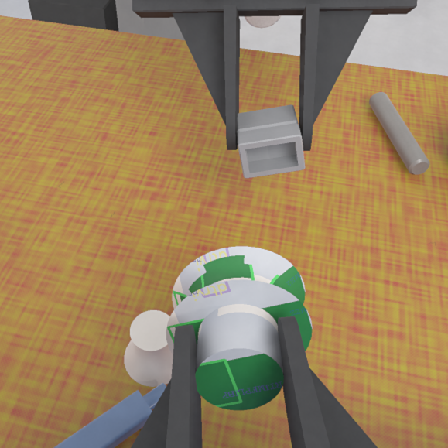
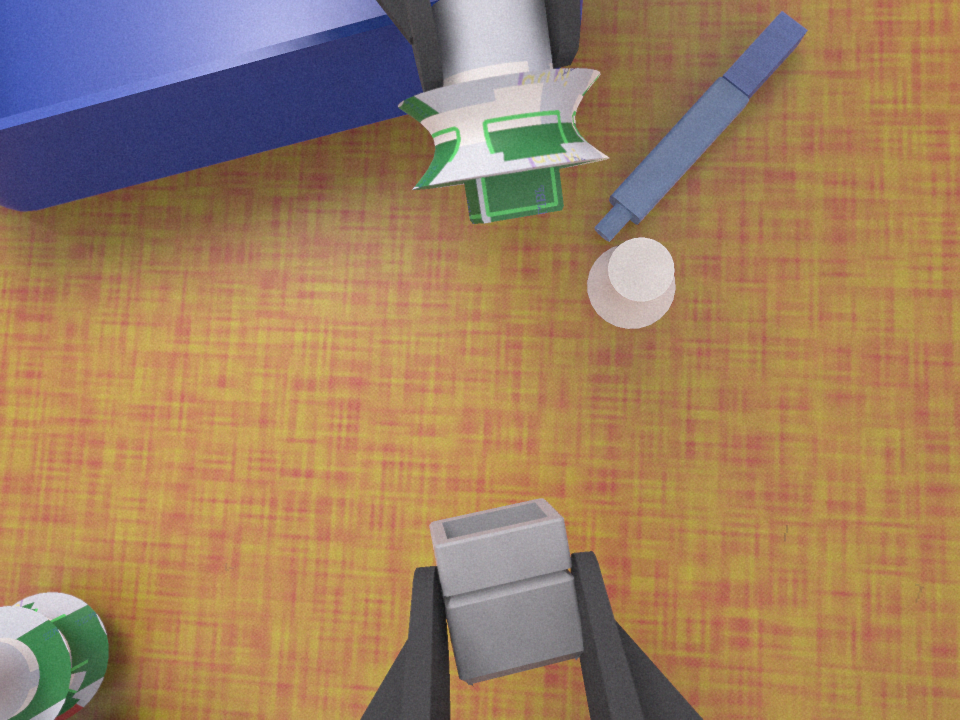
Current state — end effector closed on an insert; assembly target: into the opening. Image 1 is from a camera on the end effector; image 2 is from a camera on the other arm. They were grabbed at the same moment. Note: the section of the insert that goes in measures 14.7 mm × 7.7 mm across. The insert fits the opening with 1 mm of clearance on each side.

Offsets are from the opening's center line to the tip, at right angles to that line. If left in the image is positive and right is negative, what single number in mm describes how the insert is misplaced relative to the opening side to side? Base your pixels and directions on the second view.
-12.9 mm
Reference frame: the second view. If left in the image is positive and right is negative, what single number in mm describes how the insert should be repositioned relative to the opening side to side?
+12.9 mm
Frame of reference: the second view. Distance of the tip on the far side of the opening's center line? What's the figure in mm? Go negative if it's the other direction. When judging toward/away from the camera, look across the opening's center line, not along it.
7.2
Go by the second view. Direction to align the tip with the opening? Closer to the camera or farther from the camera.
closer
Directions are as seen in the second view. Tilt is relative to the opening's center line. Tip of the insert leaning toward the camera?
No
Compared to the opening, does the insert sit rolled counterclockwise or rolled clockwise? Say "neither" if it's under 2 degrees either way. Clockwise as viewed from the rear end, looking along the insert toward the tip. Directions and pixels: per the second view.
counterclockwise
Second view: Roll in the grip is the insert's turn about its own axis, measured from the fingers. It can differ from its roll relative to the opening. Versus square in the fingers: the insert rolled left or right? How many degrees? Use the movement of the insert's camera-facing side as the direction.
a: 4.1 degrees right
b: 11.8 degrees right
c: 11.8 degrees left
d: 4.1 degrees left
b
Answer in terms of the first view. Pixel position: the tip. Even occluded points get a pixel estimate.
(237, 280)
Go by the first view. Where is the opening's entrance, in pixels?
(272, 157)
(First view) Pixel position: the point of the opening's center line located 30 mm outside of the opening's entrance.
(280, 213)
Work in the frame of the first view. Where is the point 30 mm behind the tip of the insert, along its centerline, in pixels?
(238, 364)
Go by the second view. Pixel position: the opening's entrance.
(493, 519)
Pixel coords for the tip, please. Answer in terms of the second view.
(516, 217)
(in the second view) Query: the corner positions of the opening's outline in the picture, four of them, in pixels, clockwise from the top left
(441, 522), (535, 502), (548, 516), (447, 539)
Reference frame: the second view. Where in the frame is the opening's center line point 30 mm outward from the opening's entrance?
(461, 343)
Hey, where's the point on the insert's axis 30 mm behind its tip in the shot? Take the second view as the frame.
(490, 32)
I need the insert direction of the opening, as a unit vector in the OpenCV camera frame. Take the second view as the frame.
[0.18, 0.98, 0.06]
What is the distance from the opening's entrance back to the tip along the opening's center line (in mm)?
49.6 mm
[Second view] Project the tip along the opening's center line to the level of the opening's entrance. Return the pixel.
(565, 495)
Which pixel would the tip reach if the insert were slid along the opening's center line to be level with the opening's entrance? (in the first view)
(233, 175)
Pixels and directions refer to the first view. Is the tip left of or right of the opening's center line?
left
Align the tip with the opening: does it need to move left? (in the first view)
no
